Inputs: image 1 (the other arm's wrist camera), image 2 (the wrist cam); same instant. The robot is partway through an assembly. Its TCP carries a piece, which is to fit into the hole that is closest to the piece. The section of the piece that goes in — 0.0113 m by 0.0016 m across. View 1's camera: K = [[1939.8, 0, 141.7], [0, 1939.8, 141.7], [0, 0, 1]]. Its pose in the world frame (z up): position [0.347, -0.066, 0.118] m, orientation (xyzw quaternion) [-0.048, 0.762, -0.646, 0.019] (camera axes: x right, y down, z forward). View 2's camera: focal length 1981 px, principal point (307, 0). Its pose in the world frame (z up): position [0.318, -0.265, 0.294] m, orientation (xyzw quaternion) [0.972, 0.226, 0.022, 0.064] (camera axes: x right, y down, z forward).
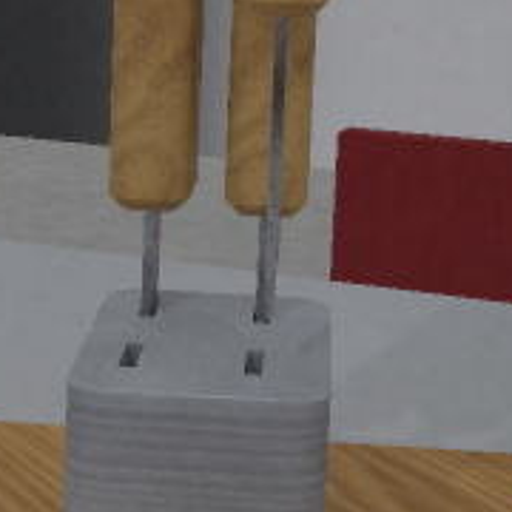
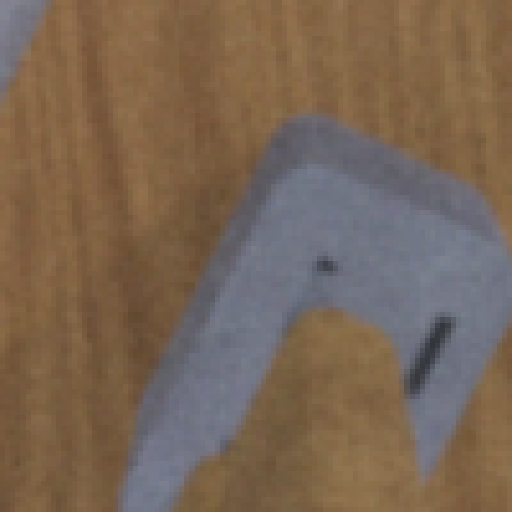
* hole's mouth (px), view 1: (254, 362)
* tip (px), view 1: (269, 316)
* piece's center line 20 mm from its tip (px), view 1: (275, 173)
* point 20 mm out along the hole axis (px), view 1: (260, 222)
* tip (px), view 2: (305, 293)
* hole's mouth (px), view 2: (308, 301)
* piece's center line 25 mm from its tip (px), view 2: (308, 355)
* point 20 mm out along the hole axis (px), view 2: (310, 348)
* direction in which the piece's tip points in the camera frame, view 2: [-0.02, -0.13, 0.99]
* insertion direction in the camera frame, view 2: [-0.01, -0.13, 0.99]
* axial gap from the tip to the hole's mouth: 7.5 mm
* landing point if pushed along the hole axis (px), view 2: (304, 277)
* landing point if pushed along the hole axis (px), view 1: (267, 368)
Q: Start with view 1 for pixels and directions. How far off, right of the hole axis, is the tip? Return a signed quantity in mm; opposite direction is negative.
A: 1.8
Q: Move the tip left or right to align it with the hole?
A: left
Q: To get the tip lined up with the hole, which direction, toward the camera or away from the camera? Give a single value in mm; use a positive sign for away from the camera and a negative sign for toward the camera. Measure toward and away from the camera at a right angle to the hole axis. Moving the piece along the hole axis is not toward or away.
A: 2.7
